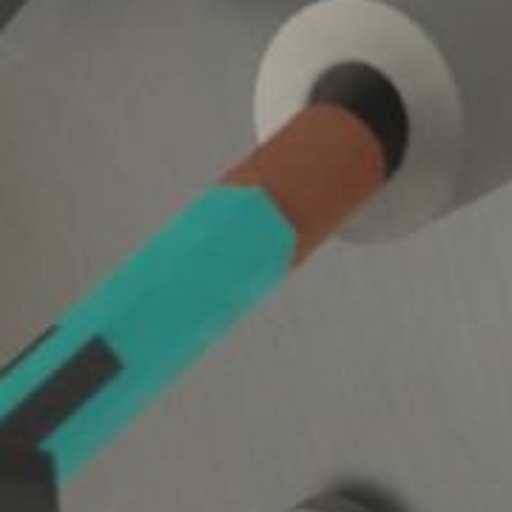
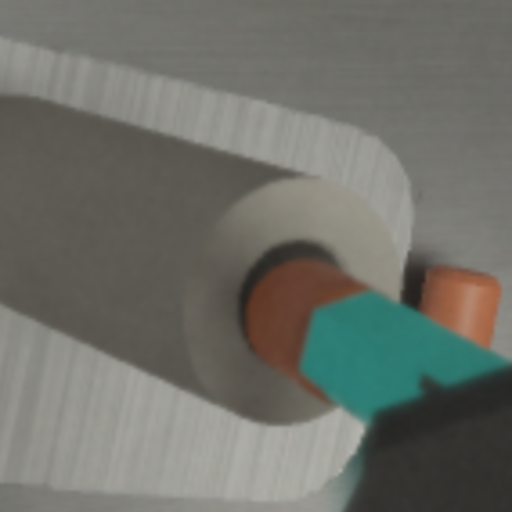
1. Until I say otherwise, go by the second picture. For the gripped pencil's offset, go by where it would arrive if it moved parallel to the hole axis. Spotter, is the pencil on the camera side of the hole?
Yes
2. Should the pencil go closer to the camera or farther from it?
Farther
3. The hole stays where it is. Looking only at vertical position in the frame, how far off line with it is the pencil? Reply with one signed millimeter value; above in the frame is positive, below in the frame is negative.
-0.7 mm
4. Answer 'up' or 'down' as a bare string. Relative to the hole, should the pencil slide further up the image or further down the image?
up
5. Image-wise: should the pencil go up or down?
Up
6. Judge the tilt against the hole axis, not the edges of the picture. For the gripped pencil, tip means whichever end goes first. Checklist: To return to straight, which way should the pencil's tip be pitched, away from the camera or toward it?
The tip should be pitched 13° toward the camera.
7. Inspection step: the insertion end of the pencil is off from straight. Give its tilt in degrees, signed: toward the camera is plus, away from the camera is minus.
-13°
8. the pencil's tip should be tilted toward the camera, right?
yes
